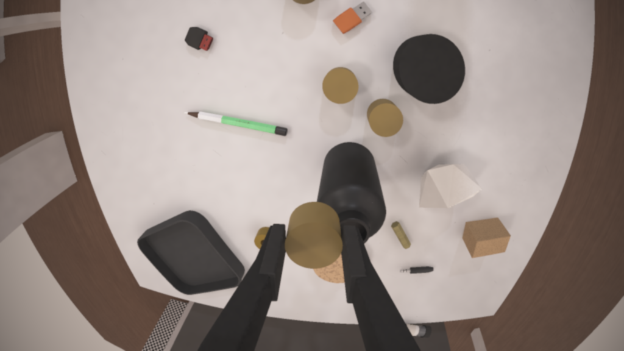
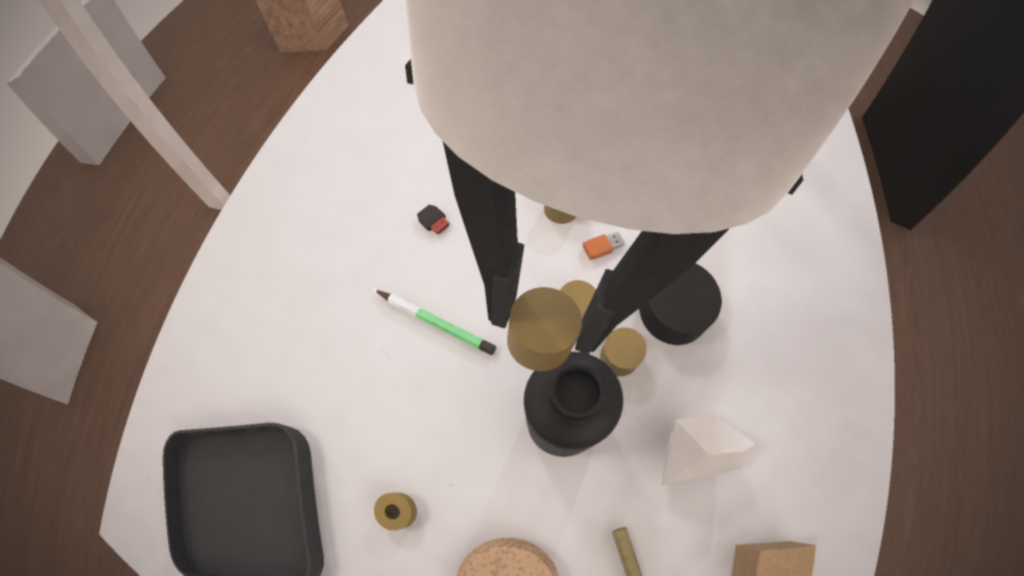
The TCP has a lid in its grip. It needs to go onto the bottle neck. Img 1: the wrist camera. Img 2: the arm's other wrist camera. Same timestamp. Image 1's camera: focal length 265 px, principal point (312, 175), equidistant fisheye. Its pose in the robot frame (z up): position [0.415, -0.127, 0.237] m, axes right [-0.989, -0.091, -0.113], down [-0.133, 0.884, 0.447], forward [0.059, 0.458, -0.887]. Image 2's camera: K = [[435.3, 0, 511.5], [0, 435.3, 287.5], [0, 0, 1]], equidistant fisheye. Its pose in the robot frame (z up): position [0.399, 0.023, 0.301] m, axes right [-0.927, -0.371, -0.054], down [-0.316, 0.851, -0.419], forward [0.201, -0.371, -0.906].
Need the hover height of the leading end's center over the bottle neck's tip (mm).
11.6 mm
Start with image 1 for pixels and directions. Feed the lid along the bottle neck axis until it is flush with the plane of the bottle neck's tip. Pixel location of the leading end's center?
(316, 212)
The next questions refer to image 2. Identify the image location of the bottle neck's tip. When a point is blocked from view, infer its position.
(577, 391)
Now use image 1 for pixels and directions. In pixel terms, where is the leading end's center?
(314, 224)
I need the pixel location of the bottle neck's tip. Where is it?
(350, 234)
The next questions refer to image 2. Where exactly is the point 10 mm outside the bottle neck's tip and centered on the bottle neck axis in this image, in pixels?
(580, 386)
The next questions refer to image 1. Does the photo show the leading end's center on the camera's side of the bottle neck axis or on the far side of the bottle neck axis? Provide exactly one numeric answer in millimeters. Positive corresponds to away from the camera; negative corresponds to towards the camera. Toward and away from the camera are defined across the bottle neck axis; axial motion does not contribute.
-15.2
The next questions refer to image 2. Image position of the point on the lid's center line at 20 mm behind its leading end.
(545, 321)
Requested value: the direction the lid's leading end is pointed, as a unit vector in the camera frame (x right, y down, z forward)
[-0.06, 0.48, 0.87]
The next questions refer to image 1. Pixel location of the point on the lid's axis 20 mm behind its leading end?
(313, 244)
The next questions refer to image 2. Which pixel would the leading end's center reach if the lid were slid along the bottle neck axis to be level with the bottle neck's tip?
(539, 347)
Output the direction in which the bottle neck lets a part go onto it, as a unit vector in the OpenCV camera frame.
[0.05, 0.42, 0.91]
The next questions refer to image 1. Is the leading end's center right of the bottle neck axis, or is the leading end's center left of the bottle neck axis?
Left
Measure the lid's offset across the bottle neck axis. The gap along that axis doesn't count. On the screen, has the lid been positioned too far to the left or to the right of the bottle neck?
It has been positioned too far to the left.
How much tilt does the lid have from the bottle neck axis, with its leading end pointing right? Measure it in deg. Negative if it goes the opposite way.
-5
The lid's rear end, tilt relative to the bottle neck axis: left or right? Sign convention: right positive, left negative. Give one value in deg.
5
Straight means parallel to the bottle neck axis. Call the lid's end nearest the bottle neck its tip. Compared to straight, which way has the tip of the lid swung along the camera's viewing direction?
Away from the camera
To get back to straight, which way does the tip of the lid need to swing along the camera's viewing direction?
Toward the camera
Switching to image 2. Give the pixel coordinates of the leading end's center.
(539, 340)
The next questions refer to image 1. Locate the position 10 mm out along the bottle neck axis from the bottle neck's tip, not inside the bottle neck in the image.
(351, 244)
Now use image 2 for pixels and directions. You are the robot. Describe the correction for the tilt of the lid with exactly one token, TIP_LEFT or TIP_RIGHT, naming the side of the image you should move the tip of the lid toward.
TIP_RIGHT
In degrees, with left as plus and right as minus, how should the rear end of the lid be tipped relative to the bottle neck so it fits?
+7°
